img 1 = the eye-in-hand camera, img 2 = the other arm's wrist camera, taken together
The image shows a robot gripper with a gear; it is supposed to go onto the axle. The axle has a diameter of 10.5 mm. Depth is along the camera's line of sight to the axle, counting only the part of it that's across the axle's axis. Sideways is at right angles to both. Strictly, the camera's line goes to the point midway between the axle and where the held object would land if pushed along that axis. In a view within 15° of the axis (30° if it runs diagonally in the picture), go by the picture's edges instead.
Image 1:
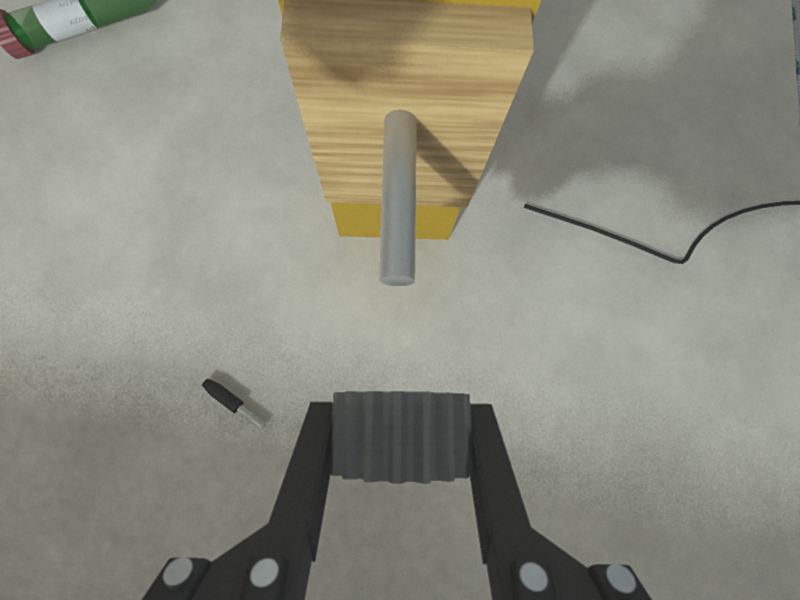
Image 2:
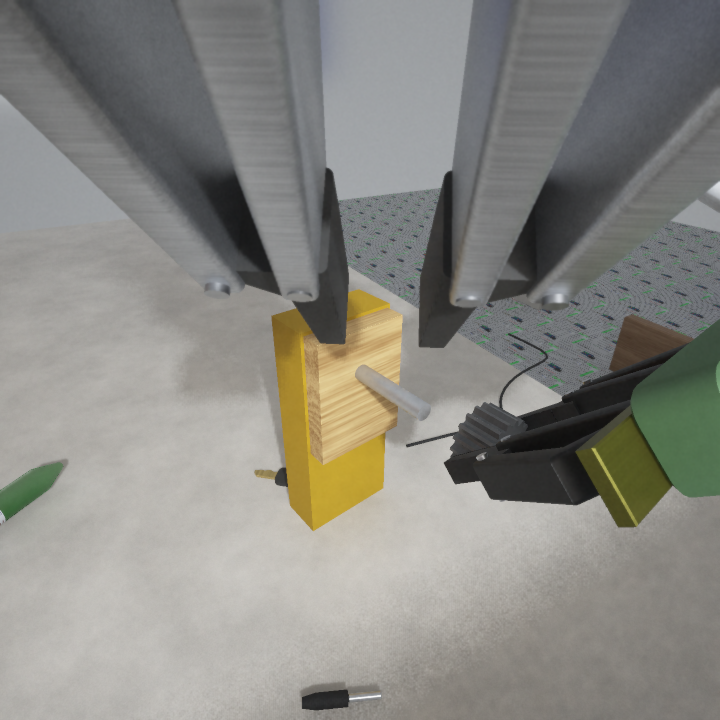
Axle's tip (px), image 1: (397, 281)
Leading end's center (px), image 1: (401, 393)
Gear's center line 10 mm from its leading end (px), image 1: (401, 433)
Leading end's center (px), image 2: (473, 433)
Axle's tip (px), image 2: (424, 412)
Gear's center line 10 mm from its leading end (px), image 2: (489, 443)
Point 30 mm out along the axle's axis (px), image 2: (467, 439)
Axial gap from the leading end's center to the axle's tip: 32.2 mm
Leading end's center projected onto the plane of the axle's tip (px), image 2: (427, 404)
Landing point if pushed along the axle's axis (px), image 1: (403, 276)
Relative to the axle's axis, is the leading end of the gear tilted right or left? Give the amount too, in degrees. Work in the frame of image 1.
0°
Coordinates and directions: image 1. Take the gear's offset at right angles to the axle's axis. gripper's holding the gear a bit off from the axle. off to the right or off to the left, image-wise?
to the right
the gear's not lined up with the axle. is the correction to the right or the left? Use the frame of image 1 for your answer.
to the left
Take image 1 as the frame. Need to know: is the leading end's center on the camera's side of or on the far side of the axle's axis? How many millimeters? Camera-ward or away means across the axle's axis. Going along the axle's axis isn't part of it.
4.4 mm to the camera's side
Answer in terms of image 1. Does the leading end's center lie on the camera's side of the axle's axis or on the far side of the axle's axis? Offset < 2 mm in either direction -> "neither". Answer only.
Camera's side
